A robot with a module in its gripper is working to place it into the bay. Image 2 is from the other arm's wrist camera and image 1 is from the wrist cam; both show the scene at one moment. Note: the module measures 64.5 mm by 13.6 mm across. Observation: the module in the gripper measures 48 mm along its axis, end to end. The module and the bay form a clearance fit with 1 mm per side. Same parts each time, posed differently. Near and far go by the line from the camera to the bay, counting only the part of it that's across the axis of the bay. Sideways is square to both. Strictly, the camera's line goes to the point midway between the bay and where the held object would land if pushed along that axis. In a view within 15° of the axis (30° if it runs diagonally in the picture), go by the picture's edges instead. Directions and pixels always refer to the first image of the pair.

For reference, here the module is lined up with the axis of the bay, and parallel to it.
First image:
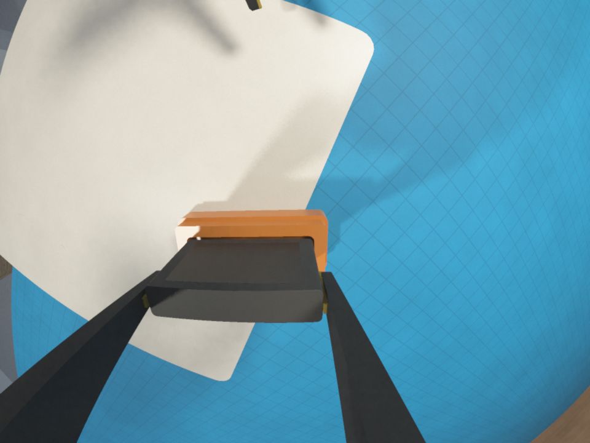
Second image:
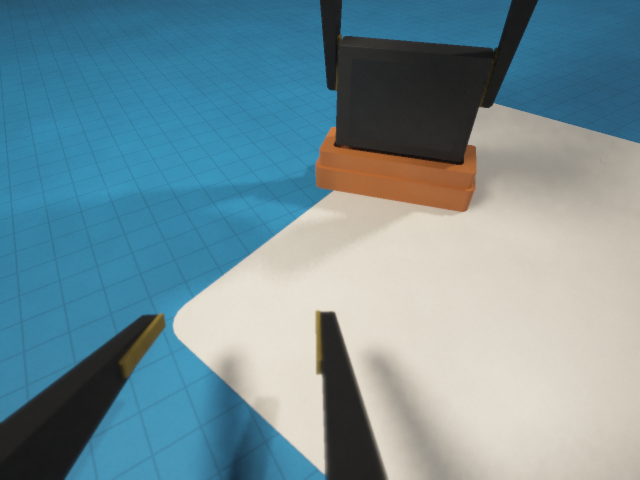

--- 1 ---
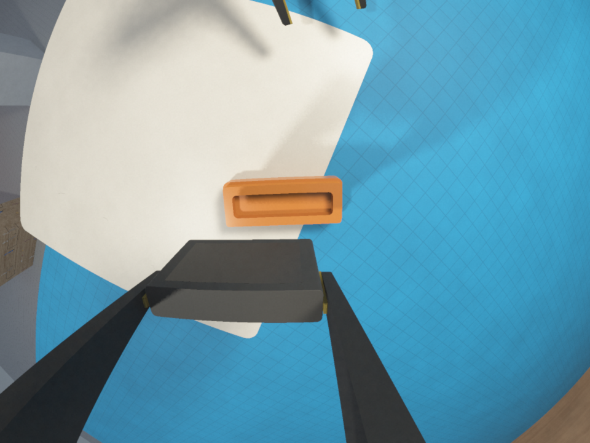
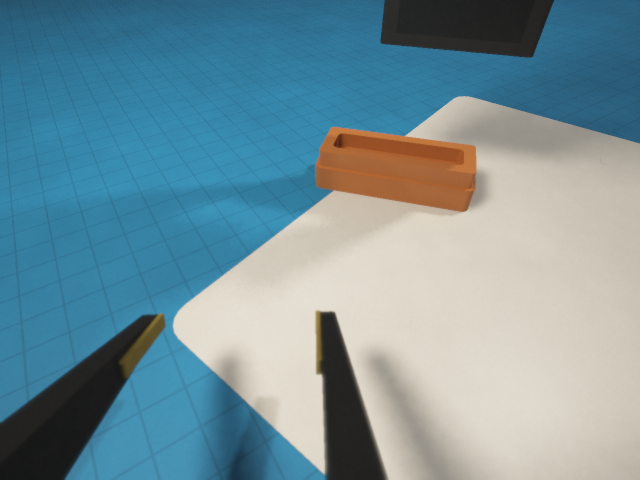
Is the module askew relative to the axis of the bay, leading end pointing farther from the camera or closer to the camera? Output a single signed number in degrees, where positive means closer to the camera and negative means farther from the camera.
0
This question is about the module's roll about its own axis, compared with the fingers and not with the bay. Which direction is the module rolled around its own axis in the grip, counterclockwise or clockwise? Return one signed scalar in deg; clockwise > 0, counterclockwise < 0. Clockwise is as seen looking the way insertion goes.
0
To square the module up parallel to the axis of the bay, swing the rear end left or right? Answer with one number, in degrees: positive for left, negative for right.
0
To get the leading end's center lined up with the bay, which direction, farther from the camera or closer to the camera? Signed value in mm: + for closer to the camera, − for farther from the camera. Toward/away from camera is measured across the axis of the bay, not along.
16.7
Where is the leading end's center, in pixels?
(248, 252)
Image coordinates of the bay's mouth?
(282, 205)
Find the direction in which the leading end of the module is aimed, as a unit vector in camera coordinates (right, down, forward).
[-0.02, -0.29, 0.96]

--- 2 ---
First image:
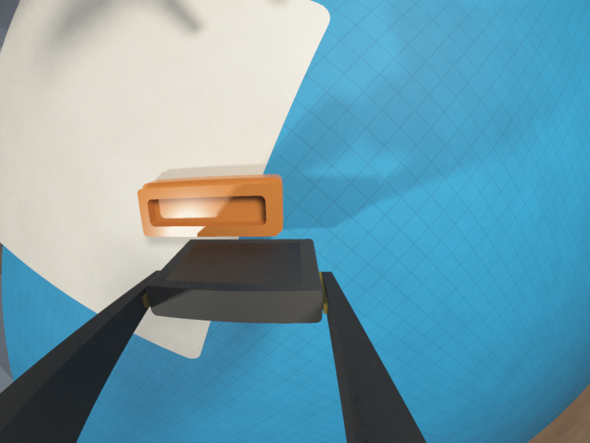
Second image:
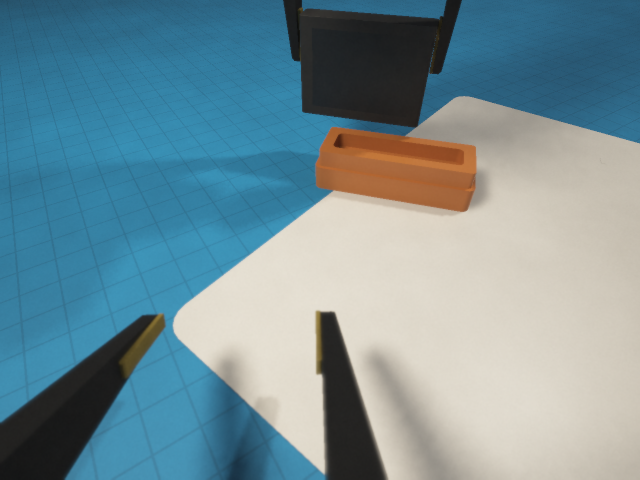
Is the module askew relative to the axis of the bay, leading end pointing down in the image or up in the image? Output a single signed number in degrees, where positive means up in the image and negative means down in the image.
0
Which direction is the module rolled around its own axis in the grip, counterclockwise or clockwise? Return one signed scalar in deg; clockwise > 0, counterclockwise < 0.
0
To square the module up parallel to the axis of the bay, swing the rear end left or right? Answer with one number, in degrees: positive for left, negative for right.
0
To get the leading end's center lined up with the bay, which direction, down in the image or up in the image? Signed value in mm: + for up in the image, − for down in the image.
19.3
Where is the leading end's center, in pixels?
(249, 251)
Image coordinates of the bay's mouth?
(202, 211)
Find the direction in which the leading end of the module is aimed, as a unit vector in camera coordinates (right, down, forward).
[0.00, -0.30, 0.96]

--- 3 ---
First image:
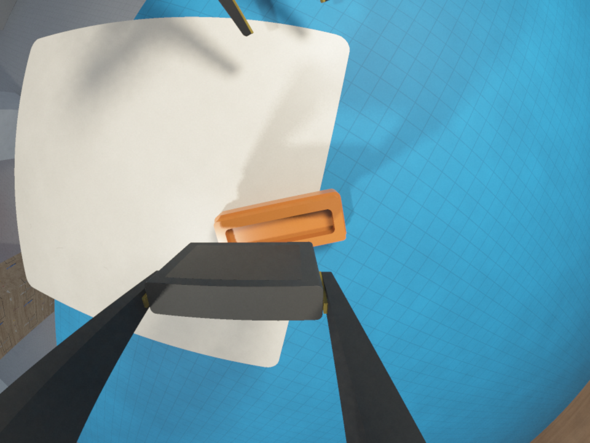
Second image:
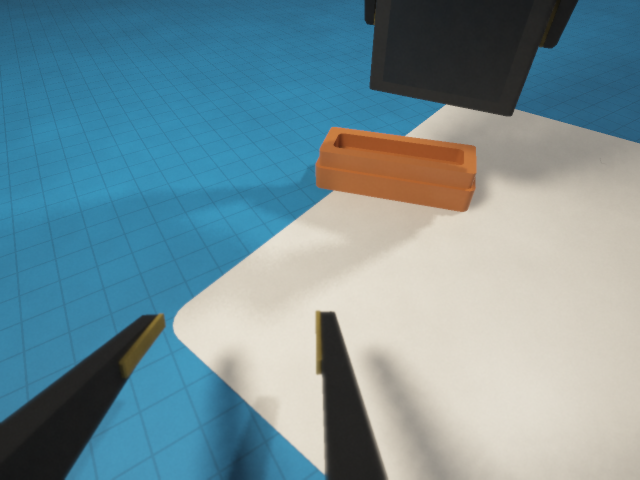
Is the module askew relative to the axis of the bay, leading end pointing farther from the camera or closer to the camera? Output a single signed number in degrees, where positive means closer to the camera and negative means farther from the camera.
-2
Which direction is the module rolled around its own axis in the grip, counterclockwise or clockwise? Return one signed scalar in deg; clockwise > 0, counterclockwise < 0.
0
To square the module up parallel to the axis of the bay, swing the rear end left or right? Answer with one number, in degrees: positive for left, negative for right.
-1
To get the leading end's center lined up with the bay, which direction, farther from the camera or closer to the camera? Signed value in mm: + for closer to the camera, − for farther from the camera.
7.1
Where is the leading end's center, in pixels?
(249, 255)
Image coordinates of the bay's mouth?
(279, 231)
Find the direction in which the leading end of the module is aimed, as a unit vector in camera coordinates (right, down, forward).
[-0.01, -0.23, 0.97]

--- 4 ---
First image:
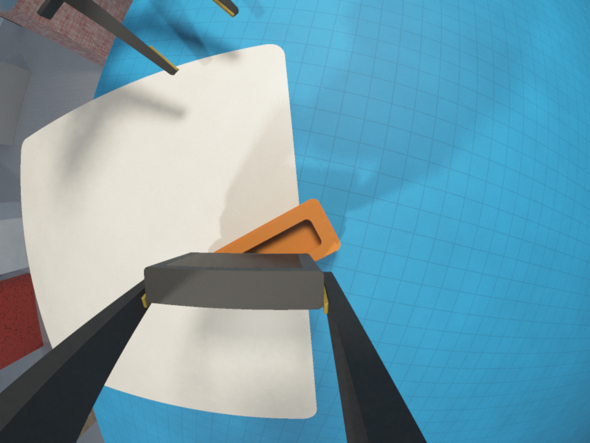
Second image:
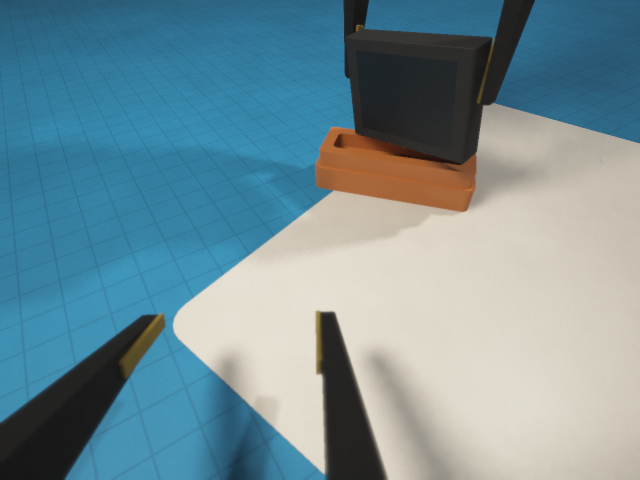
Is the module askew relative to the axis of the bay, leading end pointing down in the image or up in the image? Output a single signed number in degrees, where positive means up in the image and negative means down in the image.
-5
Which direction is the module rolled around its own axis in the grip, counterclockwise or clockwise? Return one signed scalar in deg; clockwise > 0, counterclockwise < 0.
1
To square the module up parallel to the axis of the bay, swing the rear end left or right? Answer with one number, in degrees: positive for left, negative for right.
8
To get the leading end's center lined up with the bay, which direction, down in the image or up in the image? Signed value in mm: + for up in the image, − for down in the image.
2.2
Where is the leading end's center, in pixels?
(247, 266)
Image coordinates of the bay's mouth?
(260, 260)
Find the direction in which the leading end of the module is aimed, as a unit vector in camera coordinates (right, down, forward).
[-0.04, 0.00, 1.00]

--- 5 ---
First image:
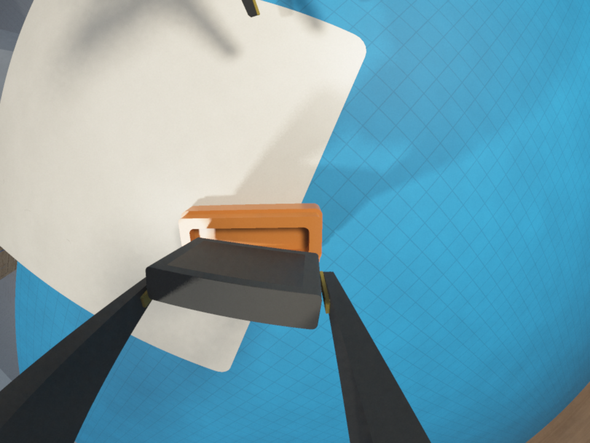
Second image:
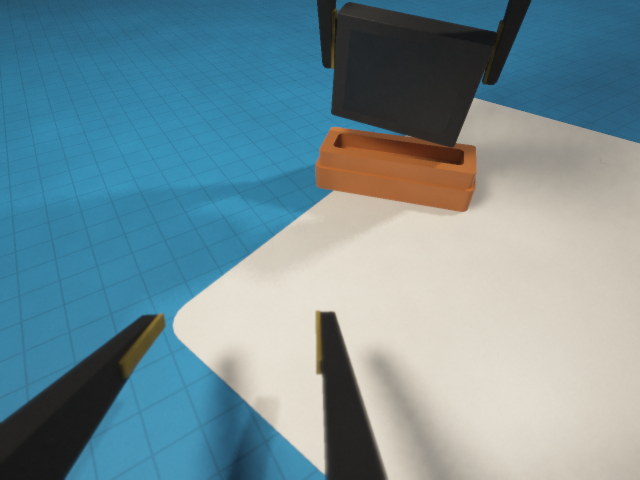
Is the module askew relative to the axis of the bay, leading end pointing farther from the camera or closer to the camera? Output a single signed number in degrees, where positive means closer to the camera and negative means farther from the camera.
-5
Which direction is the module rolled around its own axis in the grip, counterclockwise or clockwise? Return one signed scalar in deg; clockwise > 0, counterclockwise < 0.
7
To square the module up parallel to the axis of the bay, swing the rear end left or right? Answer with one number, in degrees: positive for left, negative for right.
-7
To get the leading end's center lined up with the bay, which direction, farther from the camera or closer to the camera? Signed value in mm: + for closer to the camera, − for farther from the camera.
2.5
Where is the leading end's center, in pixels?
(253, 257)
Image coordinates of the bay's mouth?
(247, 241)
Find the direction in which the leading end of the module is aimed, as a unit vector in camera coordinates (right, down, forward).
[0.06, -0.17, 0.98]
